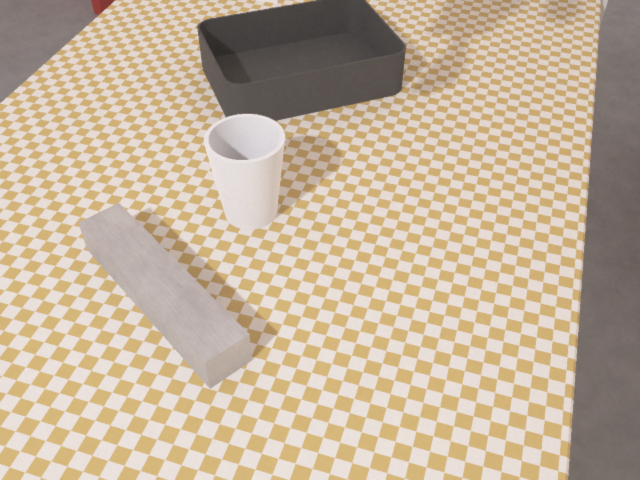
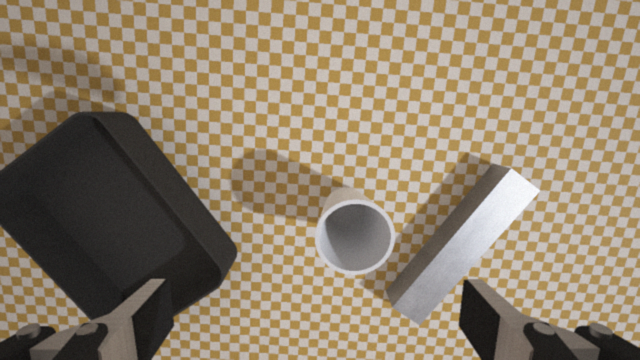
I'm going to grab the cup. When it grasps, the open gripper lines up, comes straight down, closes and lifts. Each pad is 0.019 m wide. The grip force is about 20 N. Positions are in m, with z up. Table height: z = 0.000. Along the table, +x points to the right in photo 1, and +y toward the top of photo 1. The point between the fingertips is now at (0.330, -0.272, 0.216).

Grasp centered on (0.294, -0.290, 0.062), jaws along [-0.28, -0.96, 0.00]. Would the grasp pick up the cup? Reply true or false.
true
